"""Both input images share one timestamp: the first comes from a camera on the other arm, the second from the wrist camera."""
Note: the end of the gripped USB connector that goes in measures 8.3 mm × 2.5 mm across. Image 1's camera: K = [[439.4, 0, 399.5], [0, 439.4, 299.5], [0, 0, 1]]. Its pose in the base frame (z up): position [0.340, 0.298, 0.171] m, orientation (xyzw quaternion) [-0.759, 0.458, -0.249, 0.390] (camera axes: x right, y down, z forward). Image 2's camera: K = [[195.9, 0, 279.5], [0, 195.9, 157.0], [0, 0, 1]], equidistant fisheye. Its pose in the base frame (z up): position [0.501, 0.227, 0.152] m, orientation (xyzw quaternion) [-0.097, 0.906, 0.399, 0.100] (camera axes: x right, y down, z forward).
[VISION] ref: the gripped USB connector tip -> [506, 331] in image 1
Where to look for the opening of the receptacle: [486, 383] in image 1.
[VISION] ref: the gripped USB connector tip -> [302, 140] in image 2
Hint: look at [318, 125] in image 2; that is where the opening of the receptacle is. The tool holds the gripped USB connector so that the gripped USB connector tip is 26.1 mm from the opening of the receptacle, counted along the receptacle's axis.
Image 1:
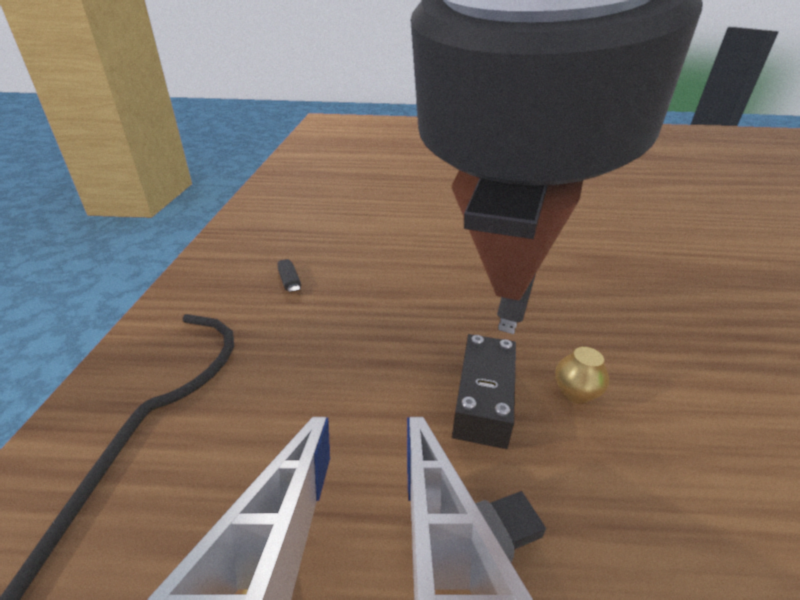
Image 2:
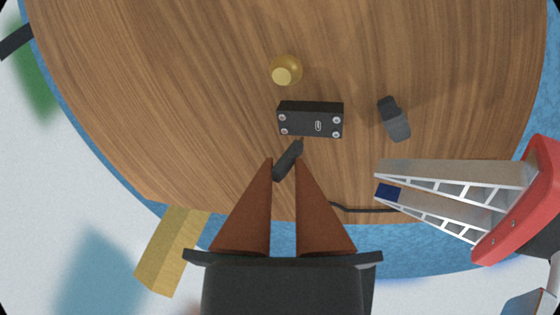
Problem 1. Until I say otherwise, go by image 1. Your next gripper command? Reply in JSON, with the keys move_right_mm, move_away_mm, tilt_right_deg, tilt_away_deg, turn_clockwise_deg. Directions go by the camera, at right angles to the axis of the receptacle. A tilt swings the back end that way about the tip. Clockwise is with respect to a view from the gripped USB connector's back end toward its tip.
{"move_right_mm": -4.1, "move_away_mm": -8.8, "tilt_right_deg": -3, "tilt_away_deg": -14, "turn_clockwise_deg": -8}
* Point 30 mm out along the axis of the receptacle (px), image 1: [495, 334]
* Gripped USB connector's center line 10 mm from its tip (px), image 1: [511, 311]
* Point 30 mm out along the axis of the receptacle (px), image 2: [313, 150]
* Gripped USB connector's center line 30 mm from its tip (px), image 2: [282, 167]
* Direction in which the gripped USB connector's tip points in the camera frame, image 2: [0.49, -0.61, 0.62]
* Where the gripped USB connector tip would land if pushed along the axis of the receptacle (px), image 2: [307, 120]
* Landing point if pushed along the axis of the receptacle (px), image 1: [497, 372]
